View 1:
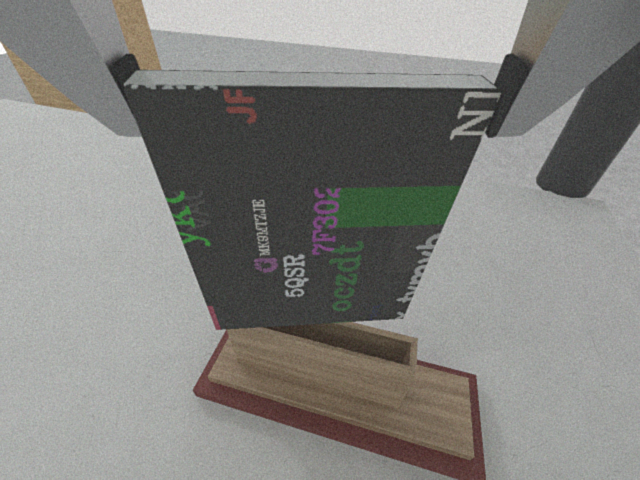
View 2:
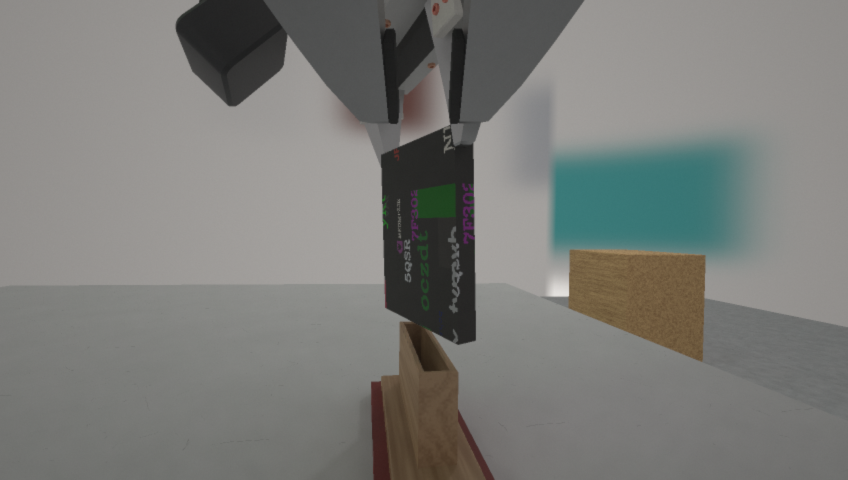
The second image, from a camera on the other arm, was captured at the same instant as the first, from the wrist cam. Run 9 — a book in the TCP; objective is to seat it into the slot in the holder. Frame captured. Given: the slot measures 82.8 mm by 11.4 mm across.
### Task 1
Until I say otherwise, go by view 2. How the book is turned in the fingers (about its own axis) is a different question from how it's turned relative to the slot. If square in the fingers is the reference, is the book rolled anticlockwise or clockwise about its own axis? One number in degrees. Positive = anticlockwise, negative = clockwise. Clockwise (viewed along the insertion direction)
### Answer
5

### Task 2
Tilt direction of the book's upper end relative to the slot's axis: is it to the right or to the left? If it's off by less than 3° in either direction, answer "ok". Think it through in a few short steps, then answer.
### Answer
Lower end at [423, 322]
50 mm back along its center line: [421, 232]
If it were straight, that would be at [424, 232]
The difference has a component of 3.1 px to the left
At about 1.81 px/mm, that's 3.1 / 1.81 = 1.7 mm
Its upper end leans asin(1.7 / 50) = 2° that way, so its lower end points to the right
Answer: ok

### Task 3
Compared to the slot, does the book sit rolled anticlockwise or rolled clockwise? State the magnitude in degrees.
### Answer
21° anticlockwise

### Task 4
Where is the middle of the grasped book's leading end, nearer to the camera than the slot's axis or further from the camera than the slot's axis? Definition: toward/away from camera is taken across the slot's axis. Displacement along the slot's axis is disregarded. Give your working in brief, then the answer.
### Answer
View 2: lower end at [423, 322], slot at [422, 341]
View 1: lower end at [311, 314], slot at [320, 329]
Let g be the gap along the axis, d the offset away from view 2's camera, and s the offset to the right in view 2
s ≈ 0.1 mm
In view 2 it looks 10.2 mm out along the axis: 0.96 g + 0.29 d = 10.2
In view 1 it looks -4.2 mm across the axis (right is positive): -0.93 d + 0.38 s = -4.2
Solving: g = 9.2 mm, d = 4.6 mm
Answer: Further

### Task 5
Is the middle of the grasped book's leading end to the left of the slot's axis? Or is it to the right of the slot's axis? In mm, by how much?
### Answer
0.1 mm right

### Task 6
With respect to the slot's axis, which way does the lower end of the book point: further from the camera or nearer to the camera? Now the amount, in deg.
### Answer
2° further

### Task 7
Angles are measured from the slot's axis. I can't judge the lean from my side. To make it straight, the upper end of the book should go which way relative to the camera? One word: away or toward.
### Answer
away
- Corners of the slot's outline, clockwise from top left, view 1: [243, 299], [411, 341], [409, 365], [232, 318]
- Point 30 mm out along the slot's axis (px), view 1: [321, 289]
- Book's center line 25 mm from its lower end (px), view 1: [312, 280]
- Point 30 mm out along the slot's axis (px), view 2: [423, 286]
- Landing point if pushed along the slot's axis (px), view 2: [422, 338]
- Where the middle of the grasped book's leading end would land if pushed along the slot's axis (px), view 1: [311, 325]
